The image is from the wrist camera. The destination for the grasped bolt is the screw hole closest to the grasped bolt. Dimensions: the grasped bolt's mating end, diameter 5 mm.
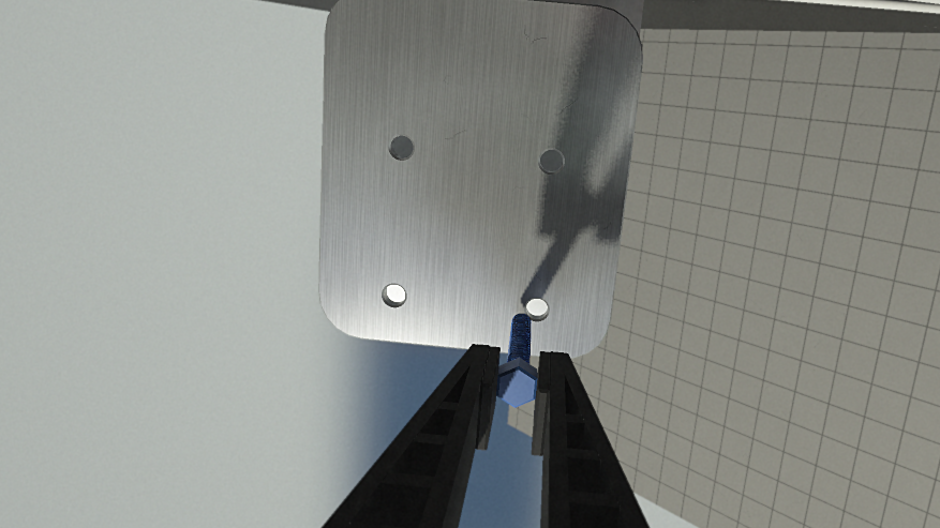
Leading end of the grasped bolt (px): x=521, y=321
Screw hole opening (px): x=536, y=309
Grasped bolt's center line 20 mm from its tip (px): x=519, y=353
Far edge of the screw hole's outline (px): x=535, y=319
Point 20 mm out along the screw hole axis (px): x=534, y=336
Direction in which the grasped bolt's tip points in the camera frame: [0.01, -0.24, 0.97]
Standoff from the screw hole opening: 5.5 mm

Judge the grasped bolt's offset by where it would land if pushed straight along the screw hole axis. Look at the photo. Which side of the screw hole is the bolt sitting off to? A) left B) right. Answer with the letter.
A

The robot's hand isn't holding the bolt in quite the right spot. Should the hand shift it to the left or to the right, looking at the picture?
It should shift it to the right.

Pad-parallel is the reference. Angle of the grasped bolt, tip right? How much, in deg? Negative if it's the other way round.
-1

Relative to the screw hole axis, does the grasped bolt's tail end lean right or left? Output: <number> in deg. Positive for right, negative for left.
1

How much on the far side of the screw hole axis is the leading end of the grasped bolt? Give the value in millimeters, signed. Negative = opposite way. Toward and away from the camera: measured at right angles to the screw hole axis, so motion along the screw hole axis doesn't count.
1.8

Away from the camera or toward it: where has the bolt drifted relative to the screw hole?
Away from it
